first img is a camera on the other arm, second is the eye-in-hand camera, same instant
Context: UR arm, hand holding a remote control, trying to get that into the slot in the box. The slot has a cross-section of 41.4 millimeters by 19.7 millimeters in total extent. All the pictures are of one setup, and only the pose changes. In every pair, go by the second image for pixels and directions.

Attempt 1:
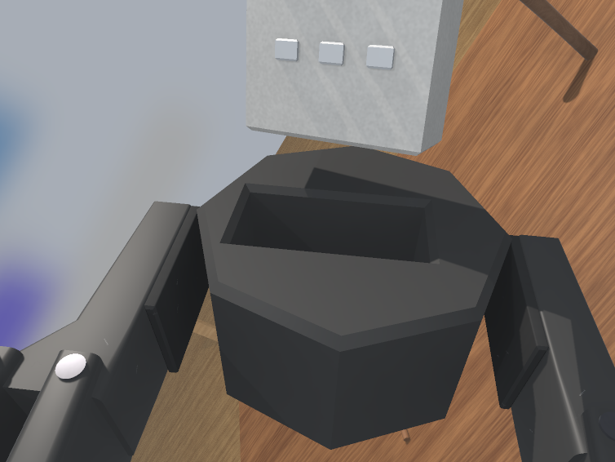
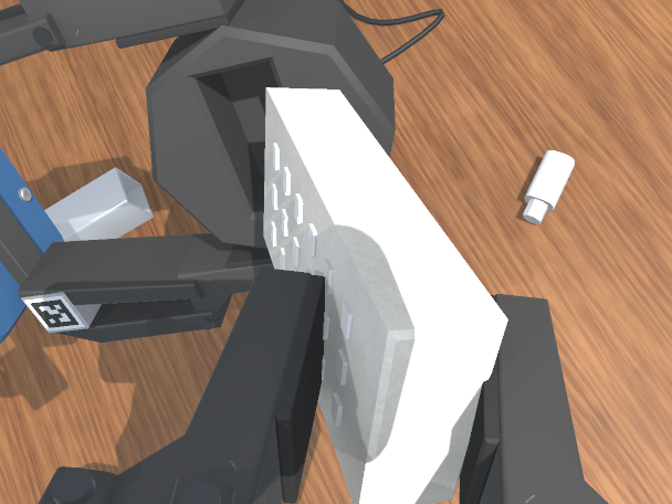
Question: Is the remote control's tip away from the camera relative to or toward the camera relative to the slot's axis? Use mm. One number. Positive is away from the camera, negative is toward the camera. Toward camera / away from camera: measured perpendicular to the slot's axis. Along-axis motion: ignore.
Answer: -5.6
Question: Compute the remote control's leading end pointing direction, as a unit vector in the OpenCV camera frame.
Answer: [-0.31, -0.62, 0.72]
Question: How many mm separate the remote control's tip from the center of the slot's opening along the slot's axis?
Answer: 13.7 mm

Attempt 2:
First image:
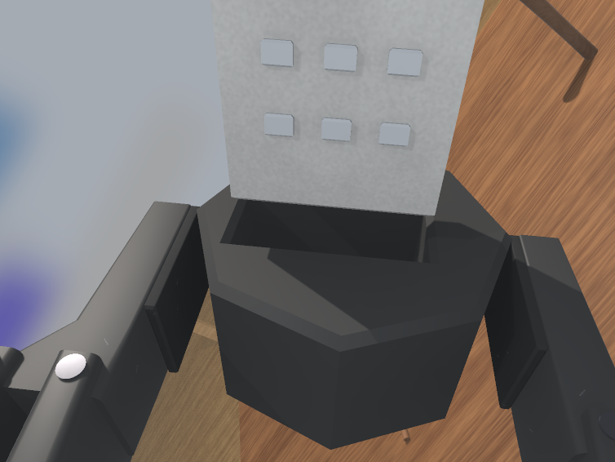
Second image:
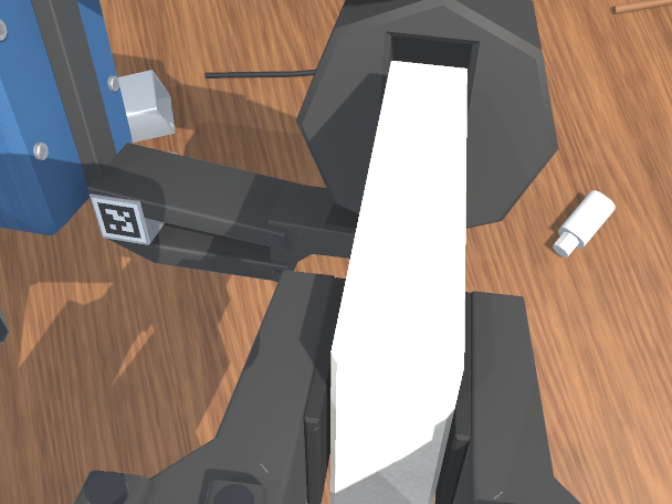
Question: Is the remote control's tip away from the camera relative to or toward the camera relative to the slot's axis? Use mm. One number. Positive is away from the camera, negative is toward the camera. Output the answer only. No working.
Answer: 0.0
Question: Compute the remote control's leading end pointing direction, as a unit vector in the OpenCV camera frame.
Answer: [0.09, -0.71, 0.70]
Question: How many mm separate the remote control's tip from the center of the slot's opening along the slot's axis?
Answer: 8.9 mm

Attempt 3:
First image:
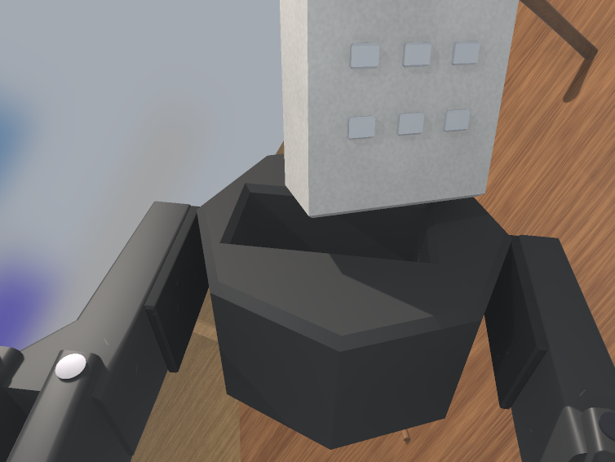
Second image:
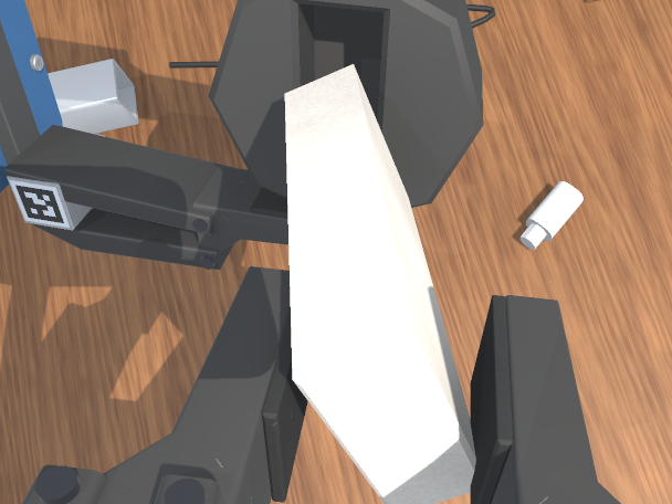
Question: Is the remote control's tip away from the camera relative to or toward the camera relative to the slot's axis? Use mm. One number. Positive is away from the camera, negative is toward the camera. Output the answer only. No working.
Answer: 9.1
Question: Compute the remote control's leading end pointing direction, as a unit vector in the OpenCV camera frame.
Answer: [-0.13, -0.68, 0.72]
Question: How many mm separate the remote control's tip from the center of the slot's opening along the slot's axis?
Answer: 5.4 mm
